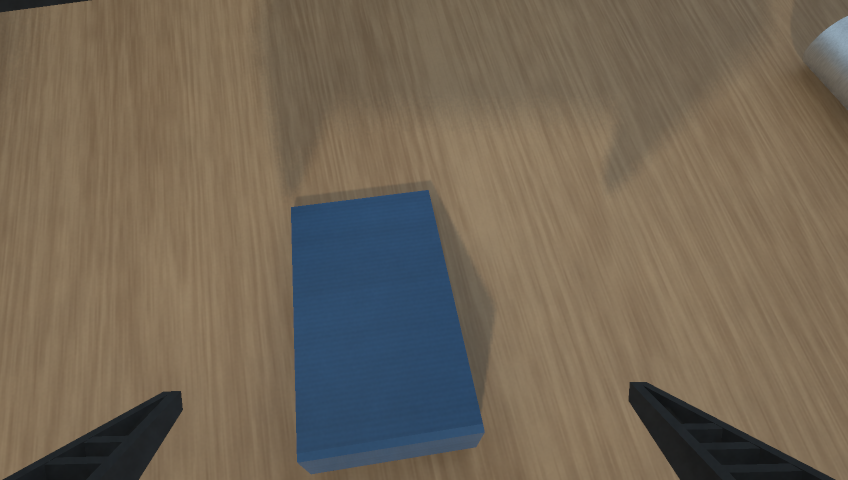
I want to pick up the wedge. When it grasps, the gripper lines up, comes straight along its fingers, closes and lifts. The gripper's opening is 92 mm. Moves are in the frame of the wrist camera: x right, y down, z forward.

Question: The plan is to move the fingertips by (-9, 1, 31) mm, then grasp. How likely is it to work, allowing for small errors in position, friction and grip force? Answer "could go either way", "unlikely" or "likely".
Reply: likely

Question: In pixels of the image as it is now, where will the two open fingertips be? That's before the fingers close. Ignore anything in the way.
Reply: (195, 374) and (554, 367)

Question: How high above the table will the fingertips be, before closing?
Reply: 14 mm
